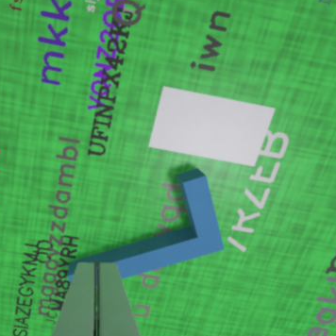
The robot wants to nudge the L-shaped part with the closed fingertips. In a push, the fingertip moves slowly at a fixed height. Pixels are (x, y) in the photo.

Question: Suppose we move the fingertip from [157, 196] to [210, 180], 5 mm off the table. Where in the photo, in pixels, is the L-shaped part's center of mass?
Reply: [157, 242]

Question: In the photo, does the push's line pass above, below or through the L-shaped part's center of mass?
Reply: Above it

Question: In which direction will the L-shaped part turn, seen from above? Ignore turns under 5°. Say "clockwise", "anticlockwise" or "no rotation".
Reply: clockwise
